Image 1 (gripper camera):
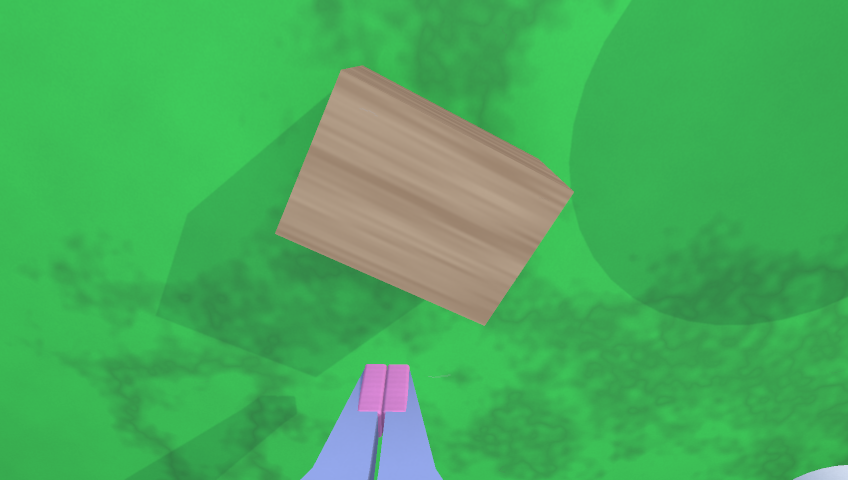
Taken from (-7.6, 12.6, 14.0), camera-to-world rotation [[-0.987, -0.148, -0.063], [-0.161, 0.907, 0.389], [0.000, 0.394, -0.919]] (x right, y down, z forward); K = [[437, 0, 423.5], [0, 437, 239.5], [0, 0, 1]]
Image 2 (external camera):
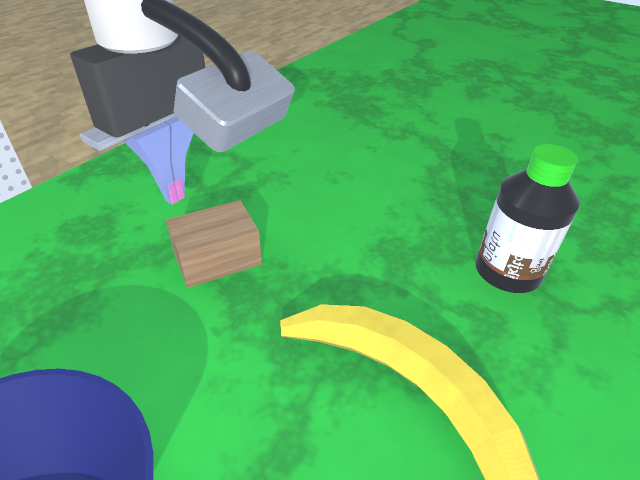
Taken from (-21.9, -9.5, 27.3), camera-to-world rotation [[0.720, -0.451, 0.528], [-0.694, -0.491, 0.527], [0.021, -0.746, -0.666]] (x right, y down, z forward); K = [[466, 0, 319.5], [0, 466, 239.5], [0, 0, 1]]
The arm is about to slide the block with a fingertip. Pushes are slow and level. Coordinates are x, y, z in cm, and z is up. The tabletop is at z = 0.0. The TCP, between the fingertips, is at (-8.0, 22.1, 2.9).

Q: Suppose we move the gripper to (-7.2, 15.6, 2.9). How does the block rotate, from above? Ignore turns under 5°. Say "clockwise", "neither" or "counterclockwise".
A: clockwise

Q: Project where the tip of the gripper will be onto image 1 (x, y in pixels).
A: (386, 175)

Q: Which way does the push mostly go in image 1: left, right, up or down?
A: up
